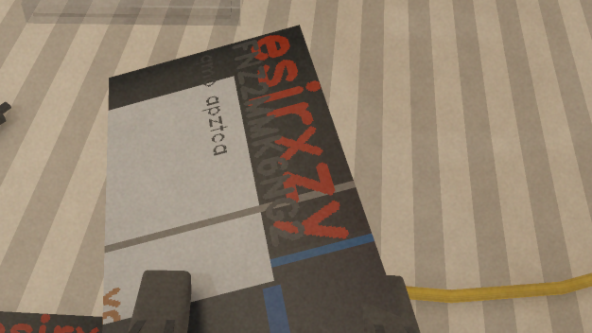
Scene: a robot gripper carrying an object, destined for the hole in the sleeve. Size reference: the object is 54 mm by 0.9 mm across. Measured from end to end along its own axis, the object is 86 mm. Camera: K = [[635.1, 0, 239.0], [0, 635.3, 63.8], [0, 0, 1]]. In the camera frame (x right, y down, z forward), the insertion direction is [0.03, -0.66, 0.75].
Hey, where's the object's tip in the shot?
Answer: [203, 52]
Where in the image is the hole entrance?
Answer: [131, 15]
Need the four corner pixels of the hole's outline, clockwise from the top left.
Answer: [36, 12], [226, 15], [226, 18], [37, 16]
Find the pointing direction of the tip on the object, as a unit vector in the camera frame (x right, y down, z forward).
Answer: [-0.14, -0.65, 0.75]
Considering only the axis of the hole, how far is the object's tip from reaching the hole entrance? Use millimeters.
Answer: 7 mm
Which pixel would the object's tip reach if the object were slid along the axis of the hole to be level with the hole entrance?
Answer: [205, 36]
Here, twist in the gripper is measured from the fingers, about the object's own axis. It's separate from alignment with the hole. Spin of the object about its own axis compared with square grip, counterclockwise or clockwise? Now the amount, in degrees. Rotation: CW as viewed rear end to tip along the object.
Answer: counterclockwise, 13 degrees
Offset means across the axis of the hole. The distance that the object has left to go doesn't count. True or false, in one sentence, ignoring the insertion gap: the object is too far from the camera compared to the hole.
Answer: True, it is too far from the camera.
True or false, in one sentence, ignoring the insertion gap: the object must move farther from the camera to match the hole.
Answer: False, it must not move farther from the camera.
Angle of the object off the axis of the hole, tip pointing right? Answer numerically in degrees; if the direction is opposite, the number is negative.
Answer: -9
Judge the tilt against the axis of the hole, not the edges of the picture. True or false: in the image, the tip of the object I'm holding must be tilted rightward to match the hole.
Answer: True
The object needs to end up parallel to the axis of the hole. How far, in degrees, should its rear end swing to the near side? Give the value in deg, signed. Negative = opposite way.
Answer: -3
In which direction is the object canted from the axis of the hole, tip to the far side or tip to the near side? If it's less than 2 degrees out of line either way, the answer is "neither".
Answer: far side
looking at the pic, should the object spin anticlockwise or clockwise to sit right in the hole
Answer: clockwise
